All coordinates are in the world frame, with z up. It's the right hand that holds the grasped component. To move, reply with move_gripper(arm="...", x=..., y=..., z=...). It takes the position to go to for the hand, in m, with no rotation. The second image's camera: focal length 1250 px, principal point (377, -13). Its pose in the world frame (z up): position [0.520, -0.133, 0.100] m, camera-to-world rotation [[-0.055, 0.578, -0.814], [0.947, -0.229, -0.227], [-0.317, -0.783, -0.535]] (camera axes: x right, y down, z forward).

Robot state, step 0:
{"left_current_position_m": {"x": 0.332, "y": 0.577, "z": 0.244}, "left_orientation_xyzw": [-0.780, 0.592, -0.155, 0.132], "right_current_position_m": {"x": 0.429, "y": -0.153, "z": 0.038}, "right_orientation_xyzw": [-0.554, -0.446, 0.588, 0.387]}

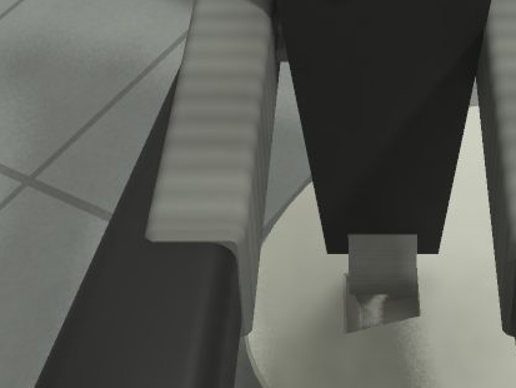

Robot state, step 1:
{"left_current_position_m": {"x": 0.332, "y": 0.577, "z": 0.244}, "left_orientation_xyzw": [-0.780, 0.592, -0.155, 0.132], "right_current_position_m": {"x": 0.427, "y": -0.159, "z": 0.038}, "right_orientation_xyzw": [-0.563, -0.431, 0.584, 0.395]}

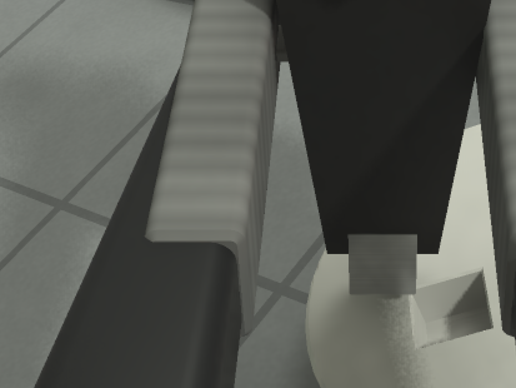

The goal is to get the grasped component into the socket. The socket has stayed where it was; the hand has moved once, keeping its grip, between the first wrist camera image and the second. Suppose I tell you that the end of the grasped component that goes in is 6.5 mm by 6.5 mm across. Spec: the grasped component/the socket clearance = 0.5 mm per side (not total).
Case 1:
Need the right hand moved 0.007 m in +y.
move_gripper(arm="right", x=0.427, y=-0.152, z=0.038)
